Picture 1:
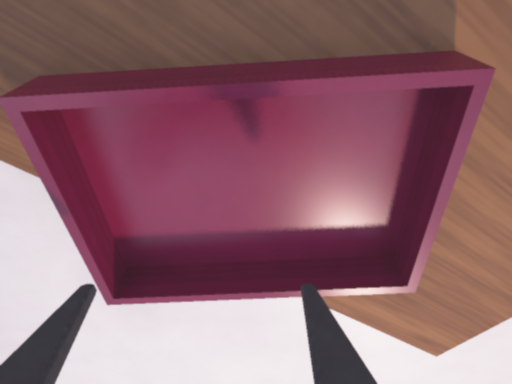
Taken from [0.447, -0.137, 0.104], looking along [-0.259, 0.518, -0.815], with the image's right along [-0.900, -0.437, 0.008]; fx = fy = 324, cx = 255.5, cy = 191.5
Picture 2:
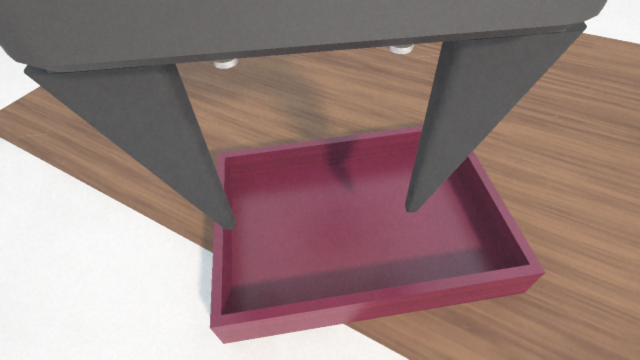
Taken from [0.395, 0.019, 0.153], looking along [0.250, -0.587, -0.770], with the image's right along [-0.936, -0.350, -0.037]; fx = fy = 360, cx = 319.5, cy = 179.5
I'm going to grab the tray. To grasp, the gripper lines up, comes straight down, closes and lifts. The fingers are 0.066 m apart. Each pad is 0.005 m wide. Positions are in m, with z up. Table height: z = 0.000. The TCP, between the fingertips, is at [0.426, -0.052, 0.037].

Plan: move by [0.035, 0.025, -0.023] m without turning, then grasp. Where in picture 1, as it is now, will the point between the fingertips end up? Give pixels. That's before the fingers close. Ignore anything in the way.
[100, 253]

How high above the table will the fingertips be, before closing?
0.014 m

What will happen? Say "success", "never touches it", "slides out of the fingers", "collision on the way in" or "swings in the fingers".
success

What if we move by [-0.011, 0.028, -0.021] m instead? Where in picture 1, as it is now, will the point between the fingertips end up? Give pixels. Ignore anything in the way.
[207, 293]

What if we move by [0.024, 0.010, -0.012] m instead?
[127, 257]

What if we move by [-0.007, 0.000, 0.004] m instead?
[218, 304]

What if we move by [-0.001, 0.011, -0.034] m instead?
[202, 237]

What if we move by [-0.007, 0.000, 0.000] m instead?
[217, 293]

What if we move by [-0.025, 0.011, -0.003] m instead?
[254, 316]

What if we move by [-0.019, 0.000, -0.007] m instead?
[252, 286]

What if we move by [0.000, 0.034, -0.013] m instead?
[174, 309]
